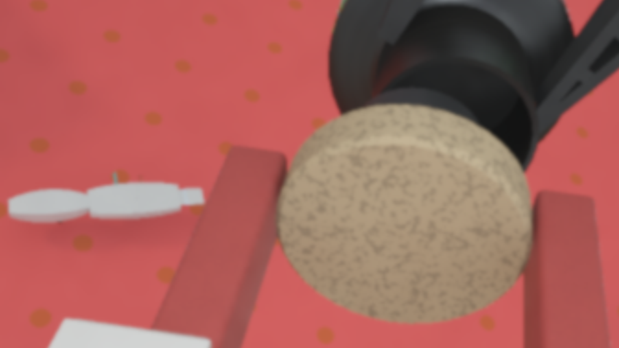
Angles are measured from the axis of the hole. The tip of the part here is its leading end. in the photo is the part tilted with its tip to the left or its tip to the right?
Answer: right
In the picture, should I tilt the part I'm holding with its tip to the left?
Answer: Yes
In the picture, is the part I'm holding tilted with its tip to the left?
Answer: No
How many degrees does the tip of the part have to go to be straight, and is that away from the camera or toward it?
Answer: 7°, away from the camera
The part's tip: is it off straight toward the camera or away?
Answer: Toward, by 7°.
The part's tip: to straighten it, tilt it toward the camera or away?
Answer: Away, by 7°.
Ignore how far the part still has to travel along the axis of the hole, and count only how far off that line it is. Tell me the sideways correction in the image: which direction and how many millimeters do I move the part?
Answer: Right, 7.6 mm
